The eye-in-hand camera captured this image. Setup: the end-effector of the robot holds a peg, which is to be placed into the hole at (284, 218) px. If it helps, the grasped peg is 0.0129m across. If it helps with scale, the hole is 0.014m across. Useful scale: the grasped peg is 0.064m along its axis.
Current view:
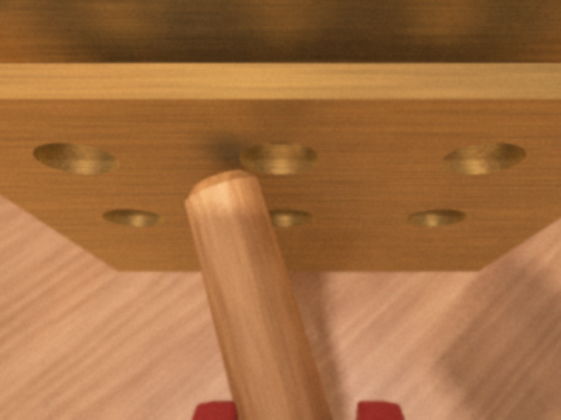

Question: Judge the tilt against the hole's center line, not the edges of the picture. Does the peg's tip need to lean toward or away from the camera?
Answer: It needs to lean away from the camera.
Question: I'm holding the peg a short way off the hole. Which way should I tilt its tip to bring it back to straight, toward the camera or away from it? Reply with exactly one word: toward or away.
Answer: away
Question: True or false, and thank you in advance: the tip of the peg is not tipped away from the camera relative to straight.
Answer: True
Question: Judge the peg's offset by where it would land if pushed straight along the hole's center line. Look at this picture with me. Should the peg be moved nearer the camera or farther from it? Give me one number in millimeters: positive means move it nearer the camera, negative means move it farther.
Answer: -31.6 mm
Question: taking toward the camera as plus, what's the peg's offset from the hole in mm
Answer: +31.6 mm
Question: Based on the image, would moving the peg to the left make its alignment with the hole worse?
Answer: Yes
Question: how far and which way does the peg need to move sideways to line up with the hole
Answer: 13.3 mm right
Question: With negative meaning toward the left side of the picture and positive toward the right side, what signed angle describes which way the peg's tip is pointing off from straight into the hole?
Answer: -20°
